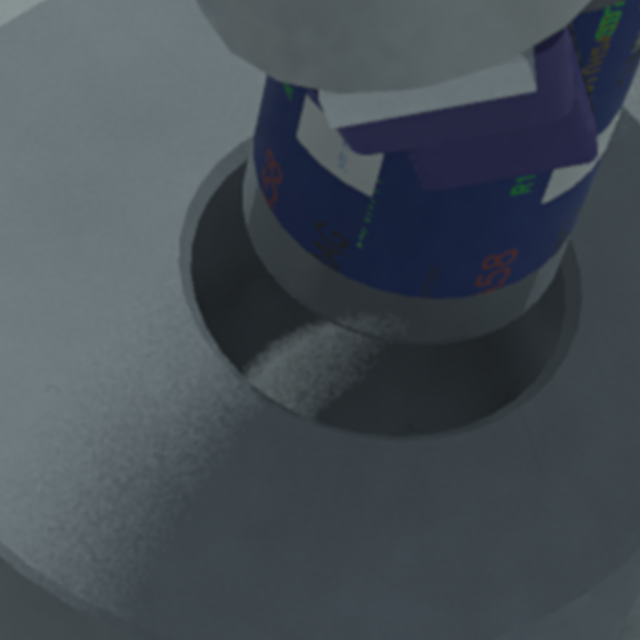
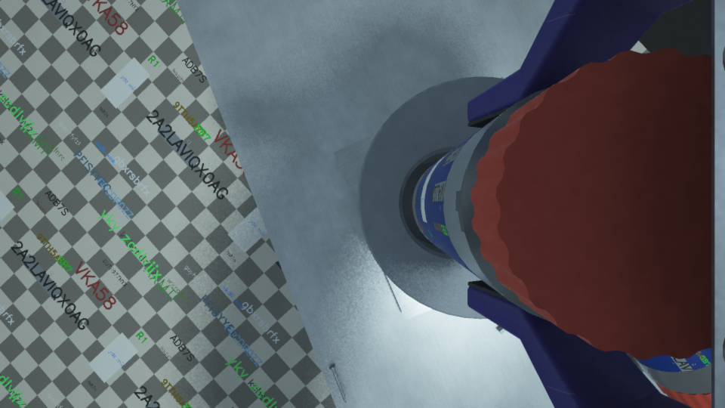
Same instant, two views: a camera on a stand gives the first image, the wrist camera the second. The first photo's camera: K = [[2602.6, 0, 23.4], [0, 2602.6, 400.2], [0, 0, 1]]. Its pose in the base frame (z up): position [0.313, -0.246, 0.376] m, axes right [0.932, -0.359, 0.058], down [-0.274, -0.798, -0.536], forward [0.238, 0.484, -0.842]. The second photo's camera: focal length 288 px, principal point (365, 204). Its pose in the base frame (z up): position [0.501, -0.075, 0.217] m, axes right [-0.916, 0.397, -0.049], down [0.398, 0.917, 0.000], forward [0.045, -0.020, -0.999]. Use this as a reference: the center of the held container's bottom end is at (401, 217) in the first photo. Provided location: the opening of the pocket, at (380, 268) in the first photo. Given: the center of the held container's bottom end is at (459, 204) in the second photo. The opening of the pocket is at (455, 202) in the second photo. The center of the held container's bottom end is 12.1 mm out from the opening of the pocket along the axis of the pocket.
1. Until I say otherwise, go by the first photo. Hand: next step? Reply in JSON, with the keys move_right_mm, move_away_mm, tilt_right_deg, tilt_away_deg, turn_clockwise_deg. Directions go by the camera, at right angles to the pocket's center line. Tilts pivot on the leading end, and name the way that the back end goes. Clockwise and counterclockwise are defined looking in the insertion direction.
{"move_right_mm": -0.8, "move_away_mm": -0.9, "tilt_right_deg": 0, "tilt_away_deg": 0, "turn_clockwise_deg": 0}
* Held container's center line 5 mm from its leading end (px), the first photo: (407, 197)
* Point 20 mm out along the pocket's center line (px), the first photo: (404, 188)
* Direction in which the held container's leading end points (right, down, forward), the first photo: [-0.06, 0.54, 0.84]
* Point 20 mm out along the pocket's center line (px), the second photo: (466, 202)
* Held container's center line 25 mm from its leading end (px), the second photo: (476, 204)
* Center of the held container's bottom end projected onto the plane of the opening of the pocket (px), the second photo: (453, 204)
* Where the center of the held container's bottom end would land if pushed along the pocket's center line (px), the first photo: (387, 265)
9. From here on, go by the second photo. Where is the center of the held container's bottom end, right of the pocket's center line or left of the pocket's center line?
Left
